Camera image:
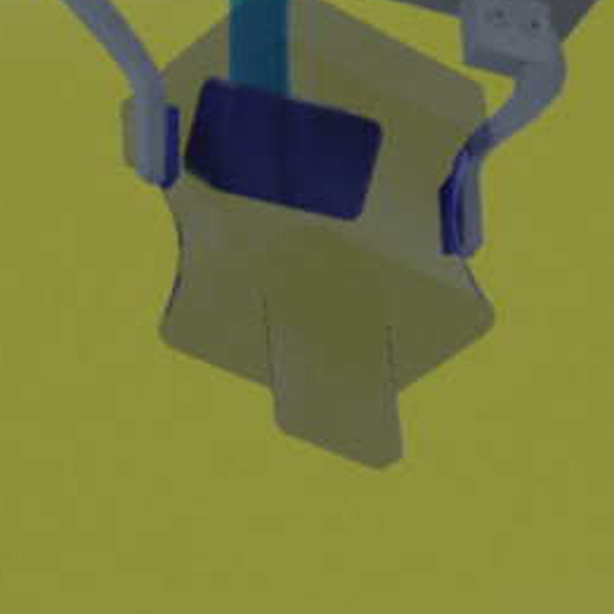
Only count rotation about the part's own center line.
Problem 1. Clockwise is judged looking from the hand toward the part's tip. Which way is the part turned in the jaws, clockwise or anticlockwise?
Anticlockwise
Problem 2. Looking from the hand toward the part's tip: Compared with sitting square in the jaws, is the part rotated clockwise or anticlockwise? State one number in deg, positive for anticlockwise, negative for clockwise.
18
